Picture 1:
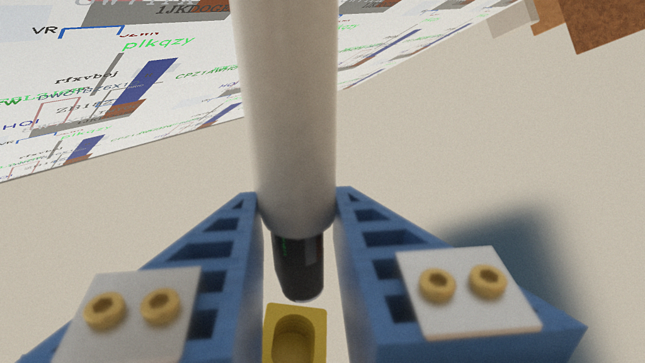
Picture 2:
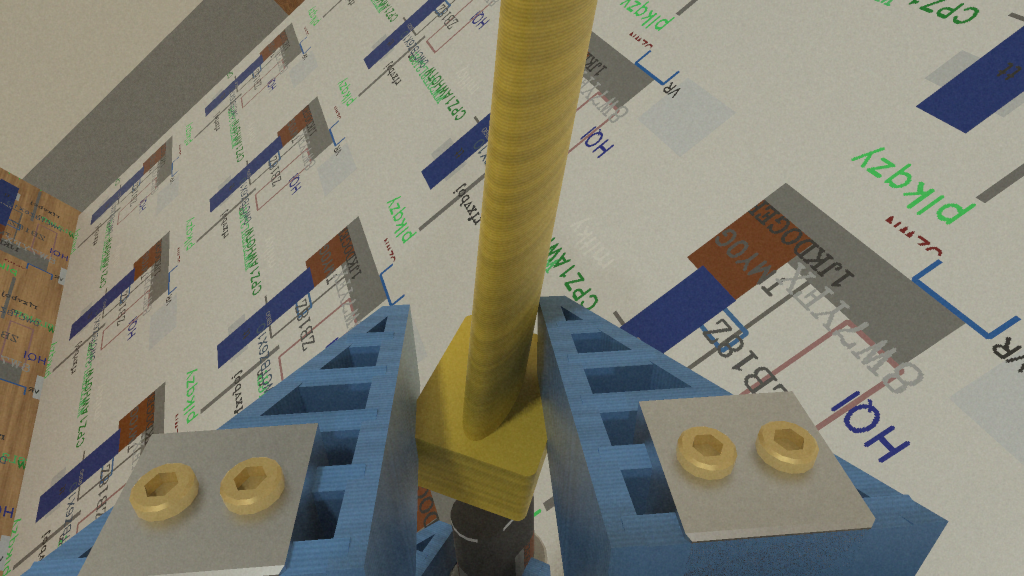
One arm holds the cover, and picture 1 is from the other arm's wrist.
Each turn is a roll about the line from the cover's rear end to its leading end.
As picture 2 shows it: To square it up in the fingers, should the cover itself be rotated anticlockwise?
Yes
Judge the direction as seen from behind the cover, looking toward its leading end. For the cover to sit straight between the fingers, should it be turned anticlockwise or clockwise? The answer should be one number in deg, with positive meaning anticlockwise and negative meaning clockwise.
23
